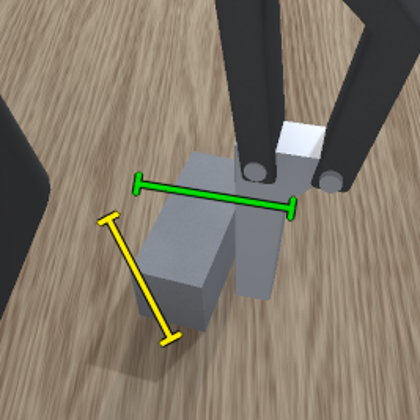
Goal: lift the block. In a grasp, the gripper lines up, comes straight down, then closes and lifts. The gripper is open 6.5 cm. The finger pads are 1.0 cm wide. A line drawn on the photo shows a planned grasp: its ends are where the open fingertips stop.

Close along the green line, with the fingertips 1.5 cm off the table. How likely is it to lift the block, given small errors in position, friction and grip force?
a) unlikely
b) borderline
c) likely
c
